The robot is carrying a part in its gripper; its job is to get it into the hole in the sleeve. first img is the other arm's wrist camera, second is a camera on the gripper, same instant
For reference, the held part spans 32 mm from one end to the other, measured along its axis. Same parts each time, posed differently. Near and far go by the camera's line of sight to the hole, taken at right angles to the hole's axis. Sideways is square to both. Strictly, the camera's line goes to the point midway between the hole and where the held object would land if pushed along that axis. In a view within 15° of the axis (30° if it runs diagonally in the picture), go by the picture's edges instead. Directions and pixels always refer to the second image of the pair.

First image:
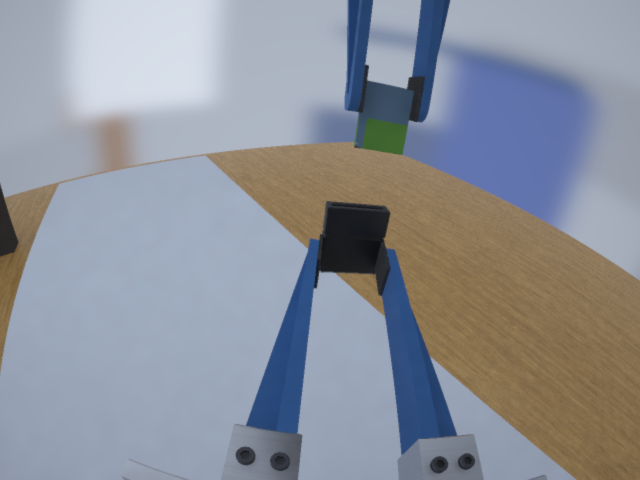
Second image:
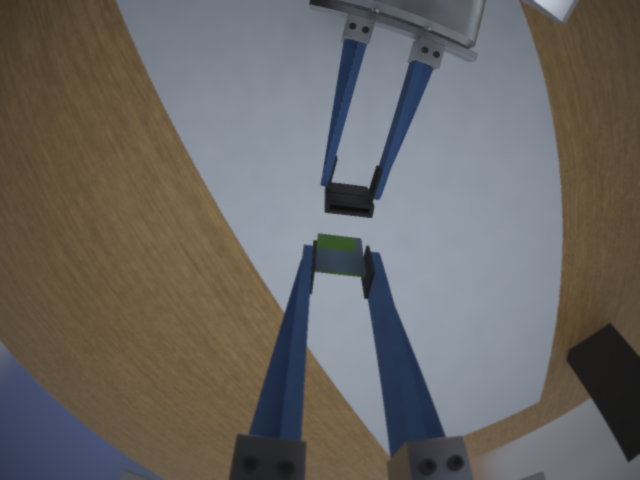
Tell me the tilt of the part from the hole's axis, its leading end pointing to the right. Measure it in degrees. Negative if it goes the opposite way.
+2
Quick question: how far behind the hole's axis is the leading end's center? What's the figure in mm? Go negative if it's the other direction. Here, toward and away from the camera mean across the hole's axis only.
+3.4
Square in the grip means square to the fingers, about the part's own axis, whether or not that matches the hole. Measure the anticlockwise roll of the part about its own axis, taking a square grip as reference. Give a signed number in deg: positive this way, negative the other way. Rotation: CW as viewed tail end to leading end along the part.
0

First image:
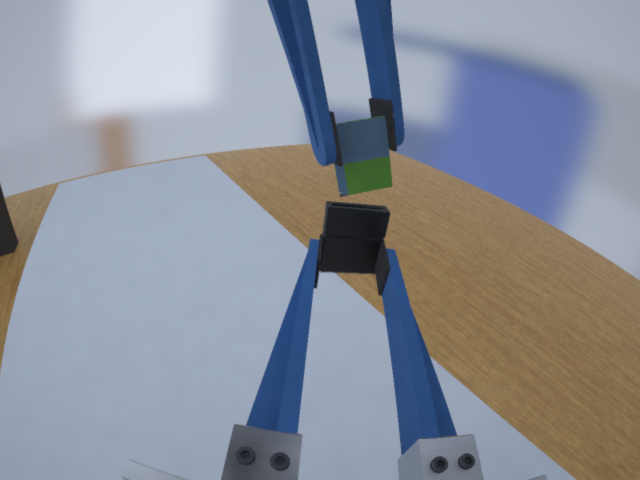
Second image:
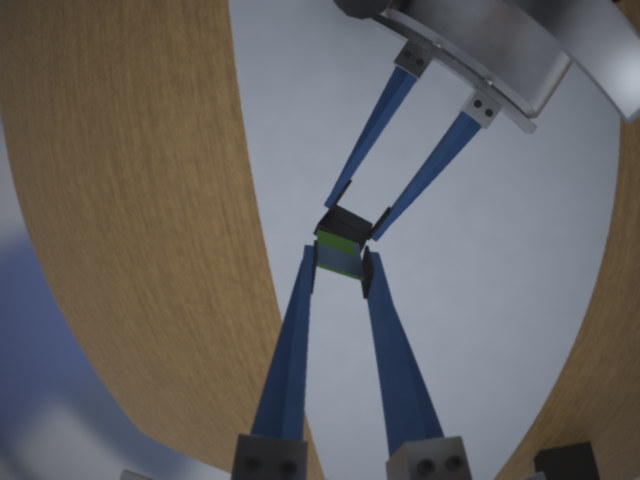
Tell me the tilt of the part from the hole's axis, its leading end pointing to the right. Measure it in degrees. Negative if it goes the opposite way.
-17
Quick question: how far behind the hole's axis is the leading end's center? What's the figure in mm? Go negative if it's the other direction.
-7.8
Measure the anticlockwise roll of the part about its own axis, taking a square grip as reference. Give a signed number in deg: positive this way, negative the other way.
-15

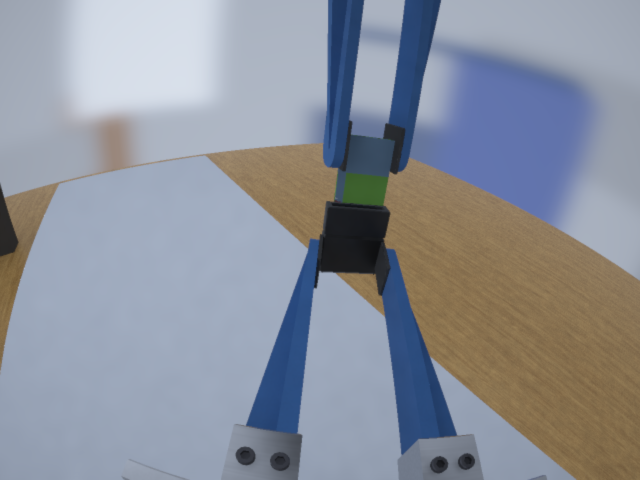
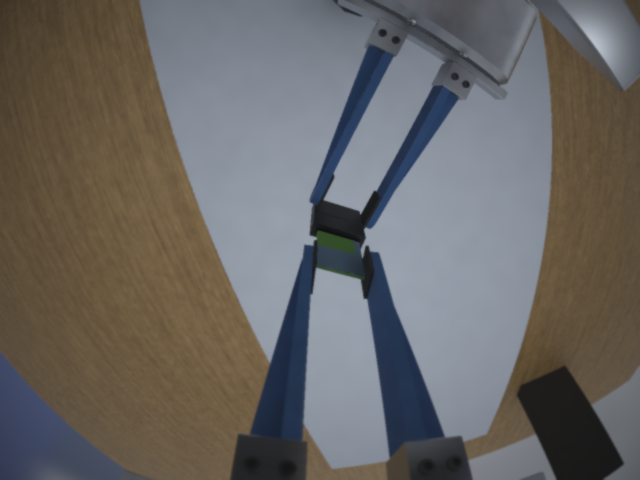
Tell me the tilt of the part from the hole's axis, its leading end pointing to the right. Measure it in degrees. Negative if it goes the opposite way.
0
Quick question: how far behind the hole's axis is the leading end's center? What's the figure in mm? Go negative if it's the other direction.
-0.1
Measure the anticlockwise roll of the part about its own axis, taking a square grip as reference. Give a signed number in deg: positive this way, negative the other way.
-11
